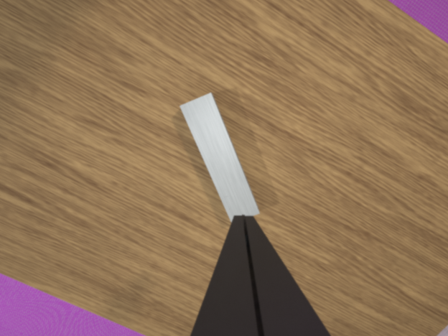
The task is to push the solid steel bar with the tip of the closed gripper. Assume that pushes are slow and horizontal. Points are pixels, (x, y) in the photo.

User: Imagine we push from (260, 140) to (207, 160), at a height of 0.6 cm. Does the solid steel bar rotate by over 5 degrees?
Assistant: Yes.
